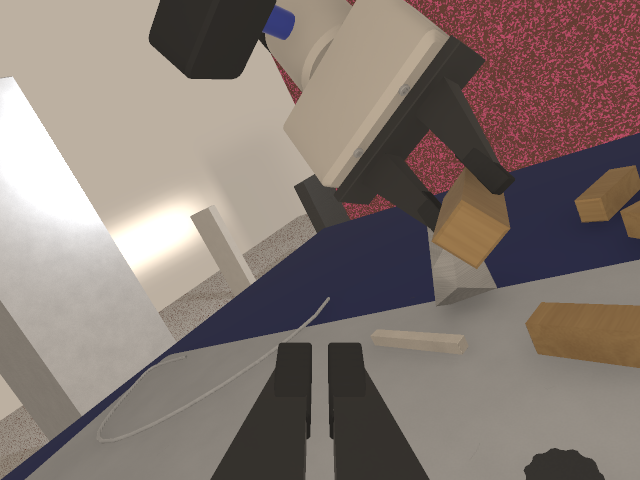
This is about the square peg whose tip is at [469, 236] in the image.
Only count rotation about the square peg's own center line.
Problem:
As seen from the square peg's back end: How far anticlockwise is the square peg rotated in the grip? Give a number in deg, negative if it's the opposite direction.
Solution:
-8
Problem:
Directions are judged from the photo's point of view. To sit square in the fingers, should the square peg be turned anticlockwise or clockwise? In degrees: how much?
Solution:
Clockwise, 8°
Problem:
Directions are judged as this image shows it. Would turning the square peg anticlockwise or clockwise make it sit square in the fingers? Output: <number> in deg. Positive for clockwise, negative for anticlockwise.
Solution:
+8
